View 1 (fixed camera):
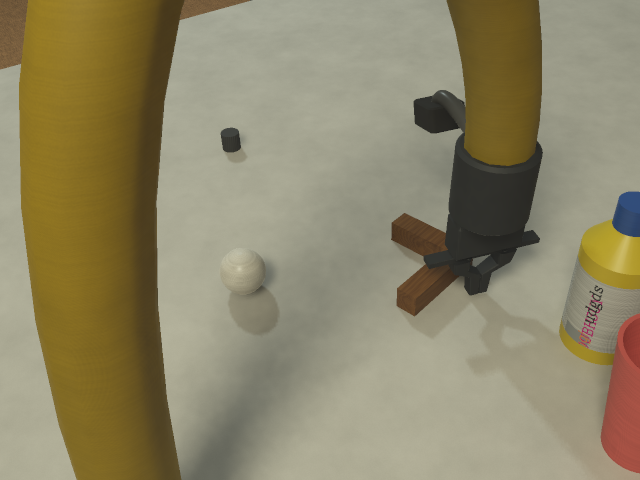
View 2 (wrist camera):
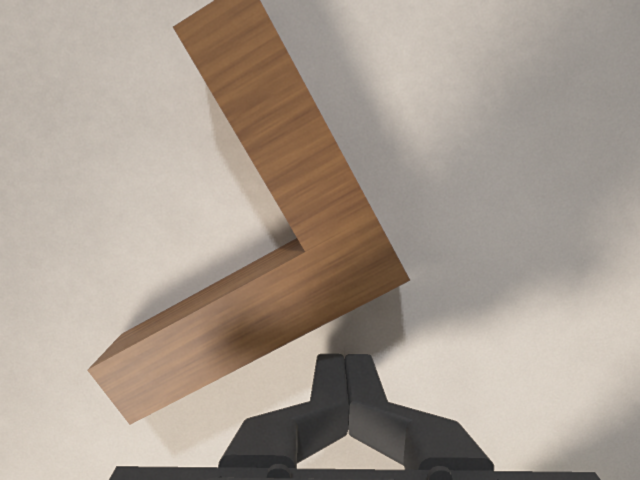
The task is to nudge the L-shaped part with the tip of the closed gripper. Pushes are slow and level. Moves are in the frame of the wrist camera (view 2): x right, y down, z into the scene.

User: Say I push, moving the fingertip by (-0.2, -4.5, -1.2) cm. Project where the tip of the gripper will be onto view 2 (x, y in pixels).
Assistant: (338, 234)

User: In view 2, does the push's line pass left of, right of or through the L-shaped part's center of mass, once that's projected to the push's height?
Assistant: Right of it

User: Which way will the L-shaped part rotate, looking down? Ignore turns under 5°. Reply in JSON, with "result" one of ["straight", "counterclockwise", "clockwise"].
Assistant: {"result": "counterclockwise"}

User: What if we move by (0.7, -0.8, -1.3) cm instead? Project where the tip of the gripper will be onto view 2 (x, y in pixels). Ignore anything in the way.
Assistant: (368, 358)

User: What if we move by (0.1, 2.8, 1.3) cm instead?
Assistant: (344, 437)
